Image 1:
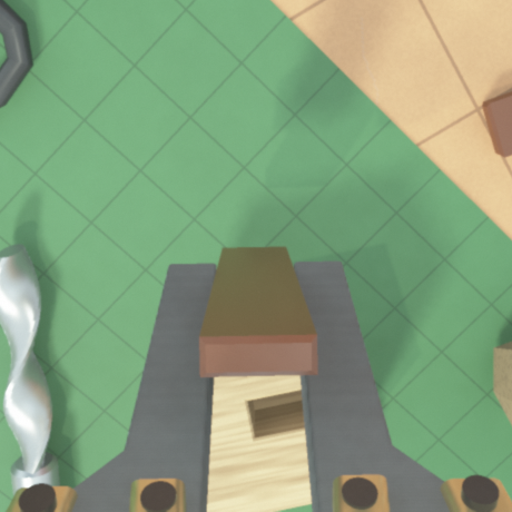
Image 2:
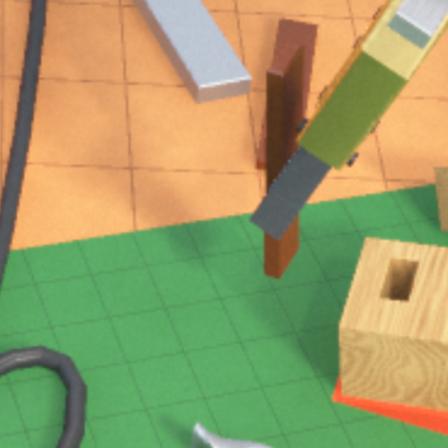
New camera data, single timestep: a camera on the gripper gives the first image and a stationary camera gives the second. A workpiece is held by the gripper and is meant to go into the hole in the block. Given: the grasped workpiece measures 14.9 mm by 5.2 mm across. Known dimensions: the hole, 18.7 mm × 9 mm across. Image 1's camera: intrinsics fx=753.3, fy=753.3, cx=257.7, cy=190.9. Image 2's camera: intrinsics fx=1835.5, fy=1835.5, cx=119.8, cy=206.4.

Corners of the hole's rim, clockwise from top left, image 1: (247, 401), (324, 385), (332, 422), (254, 438)
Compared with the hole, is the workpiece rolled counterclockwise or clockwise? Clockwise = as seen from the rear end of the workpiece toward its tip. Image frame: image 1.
Clockwise
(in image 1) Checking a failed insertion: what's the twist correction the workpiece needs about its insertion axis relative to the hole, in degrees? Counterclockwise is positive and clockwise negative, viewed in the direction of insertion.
11°
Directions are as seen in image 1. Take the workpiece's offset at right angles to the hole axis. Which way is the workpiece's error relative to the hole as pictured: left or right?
Left
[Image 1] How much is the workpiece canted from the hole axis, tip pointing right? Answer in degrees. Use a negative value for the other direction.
0
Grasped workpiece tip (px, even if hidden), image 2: (281, 263)
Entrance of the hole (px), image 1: (289, 412)
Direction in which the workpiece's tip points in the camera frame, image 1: [-0.01, -0.06, 1.00]
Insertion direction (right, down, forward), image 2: [0.10, 0.75, 0.65]
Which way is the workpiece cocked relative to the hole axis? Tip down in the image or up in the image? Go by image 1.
Up
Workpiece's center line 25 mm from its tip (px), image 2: (282, 205)
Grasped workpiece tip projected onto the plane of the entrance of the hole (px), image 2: (281, 264)
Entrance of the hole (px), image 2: (399, 278)
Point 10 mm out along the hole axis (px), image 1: (292, 425)
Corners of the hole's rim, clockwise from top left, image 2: (390, 256), (419, 259), (408, 300), (379, 296)
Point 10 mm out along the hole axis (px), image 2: (399, 254)
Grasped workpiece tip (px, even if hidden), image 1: (254, 257)
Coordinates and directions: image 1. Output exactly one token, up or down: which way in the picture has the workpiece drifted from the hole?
up
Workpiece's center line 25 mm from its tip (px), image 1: (255, 276)
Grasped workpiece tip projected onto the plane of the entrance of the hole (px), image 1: (254, 257)
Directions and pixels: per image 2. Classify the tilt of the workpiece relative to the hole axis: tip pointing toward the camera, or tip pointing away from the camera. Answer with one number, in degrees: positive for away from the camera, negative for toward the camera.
1
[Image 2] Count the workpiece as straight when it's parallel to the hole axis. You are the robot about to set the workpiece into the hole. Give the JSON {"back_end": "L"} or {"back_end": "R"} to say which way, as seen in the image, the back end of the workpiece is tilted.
{"back_end": "R"}
